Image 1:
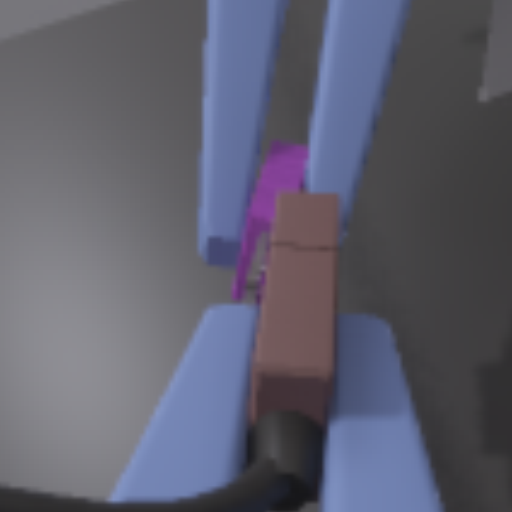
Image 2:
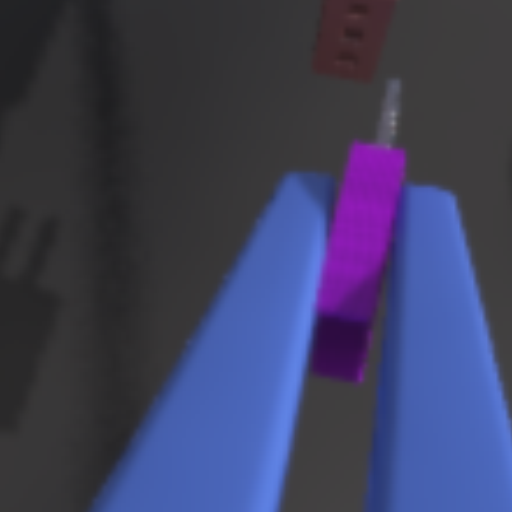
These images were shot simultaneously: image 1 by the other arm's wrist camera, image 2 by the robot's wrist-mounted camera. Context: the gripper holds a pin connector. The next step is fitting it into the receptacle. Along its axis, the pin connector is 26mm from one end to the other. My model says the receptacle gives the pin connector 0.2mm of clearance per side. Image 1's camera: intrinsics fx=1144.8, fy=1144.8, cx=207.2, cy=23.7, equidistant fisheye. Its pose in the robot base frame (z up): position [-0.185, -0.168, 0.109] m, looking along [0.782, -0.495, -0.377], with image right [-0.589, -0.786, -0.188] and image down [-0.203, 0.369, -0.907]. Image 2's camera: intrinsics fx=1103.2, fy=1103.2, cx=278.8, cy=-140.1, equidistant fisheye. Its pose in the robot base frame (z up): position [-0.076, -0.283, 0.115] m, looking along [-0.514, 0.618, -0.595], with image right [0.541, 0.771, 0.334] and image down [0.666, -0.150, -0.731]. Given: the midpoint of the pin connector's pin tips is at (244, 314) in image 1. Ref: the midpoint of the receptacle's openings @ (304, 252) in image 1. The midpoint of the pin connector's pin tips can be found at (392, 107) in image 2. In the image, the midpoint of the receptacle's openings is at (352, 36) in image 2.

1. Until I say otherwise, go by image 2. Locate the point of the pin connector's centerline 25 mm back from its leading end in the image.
(340, 335)
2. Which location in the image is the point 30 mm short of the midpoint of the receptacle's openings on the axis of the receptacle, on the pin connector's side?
(303, 345)
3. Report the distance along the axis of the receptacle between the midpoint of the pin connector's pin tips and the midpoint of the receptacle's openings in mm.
1.0 mm
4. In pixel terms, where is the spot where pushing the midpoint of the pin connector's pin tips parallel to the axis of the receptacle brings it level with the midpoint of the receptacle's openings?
(393, 99)
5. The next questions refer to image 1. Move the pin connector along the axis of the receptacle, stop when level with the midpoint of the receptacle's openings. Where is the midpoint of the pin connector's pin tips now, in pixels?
(243, 319)
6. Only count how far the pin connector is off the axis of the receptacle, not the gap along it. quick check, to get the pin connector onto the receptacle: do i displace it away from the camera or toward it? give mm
toward the camera, 8.4 mm
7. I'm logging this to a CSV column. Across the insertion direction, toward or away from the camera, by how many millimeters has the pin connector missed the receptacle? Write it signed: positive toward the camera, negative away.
-8.4
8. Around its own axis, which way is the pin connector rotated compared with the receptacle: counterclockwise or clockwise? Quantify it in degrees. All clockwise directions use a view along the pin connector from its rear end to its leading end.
Counterclockwise, 7°
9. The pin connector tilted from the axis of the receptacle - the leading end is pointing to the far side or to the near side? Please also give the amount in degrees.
Far side, 4°
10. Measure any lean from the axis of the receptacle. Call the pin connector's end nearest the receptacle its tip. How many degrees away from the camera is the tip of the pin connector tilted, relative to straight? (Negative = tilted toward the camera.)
4°
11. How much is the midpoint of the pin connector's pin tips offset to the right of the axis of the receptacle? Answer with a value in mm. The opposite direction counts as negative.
-4.9
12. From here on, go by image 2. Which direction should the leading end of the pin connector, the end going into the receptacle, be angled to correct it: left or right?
left
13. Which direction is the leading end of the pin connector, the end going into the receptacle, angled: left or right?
right
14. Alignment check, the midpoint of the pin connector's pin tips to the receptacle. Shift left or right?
Left
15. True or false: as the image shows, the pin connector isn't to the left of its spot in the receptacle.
True
